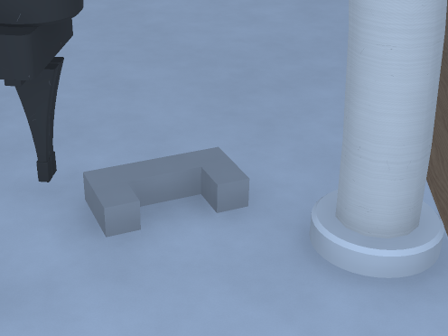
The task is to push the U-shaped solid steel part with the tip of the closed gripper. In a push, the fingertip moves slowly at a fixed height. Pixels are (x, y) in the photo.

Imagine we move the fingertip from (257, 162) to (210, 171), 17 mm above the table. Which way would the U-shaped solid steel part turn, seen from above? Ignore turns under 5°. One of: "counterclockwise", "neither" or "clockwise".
neither
